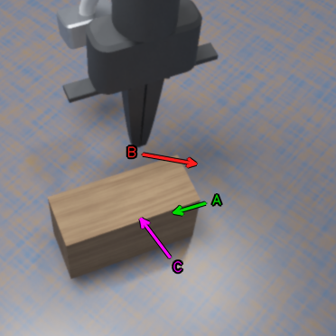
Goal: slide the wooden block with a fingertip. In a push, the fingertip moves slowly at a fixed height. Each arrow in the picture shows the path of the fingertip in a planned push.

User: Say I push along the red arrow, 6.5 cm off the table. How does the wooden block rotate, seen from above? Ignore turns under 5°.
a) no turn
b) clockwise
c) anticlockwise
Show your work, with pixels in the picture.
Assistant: The push goes from (143, 154) to (195, 163).
In the picture, it goes mostly right.
The center of mass is at (123, 217). Projected to the push's height, it's at (124, 201).
The push's line passes above the center of mass.
Pushing right, above the center of mass, turns it clockwise.
Answer: b
